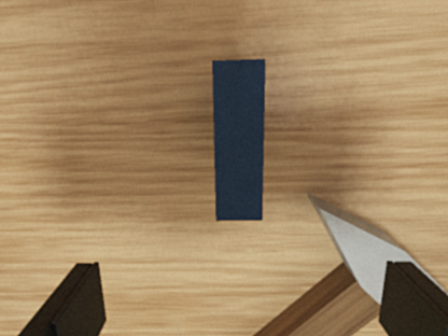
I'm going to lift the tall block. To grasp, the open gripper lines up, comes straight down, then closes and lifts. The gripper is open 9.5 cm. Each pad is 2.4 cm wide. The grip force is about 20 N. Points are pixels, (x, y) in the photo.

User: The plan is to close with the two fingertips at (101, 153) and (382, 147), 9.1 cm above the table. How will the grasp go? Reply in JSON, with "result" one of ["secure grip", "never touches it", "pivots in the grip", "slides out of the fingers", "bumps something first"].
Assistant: {"result": "never touches it"}
